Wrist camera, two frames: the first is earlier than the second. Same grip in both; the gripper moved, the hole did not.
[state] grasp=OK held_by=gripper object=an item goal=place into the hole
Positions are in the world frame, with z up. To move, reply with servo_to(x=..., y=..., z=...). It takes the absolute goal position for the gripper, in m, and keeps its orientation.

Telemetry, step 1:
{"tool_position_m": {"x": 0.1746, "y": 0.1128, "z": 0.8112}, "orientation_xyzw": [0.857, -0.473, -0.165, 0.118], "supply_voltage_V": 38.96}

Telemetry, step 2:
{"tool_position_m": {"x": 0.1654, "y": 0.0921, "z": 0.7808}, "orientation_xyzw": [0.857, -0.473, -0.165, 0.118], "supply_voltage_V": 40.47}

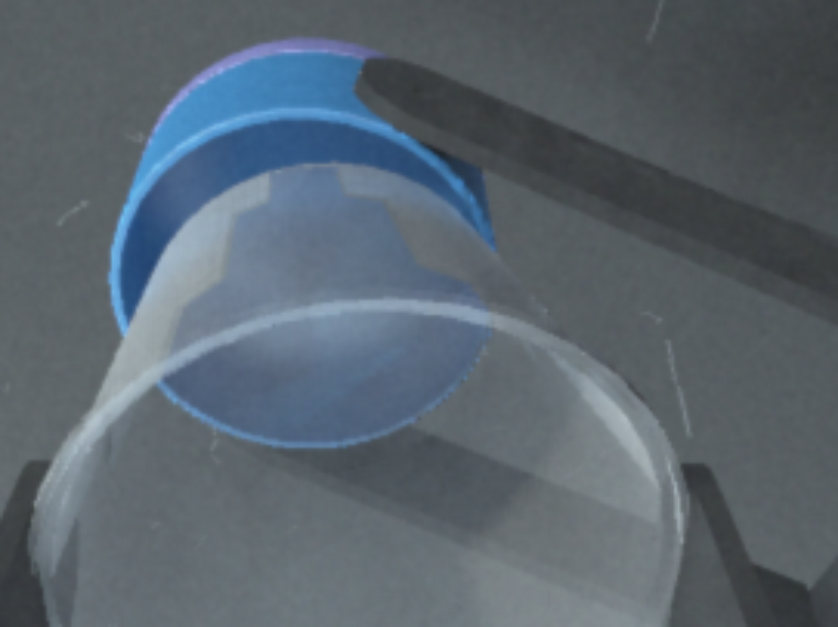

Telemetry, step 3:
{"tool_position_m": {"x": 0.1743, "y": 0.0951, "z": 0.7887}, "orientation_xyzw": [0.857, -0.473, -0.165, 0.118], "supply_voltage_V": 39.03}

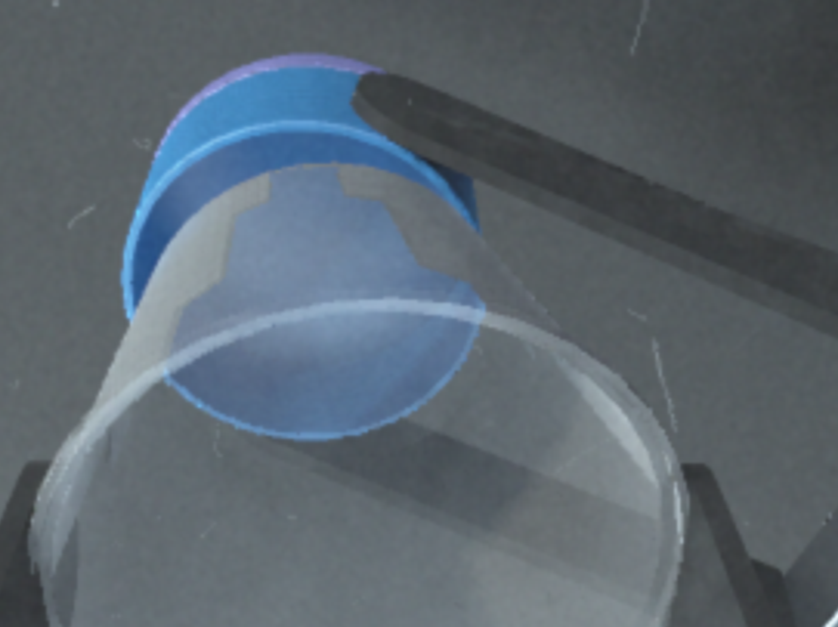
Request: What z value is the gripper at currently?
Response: 0.7887 m

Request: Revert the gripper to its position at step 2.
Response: servo_to(x=0.1654, y=0.0921, z=0.7808)

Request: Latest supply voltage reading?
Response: 39.03 V

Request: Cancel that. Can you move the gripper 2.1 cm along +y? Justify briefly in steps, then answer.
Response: Now at {"x": 0.1743, "y": 0.0951, "z": 0.7887}
Move by {"x": 0.0000, "y": 0.0210, "z": 0.0000}
x: 0.1743 + 0.0000 = 0.1743
y: 0.0951 + 0.0210 = 0.1161
z: 0.7887 + 0.0000 = 0.7887
Answer: servo_to(x=0.1743, y=0.1161, z=0.7887)
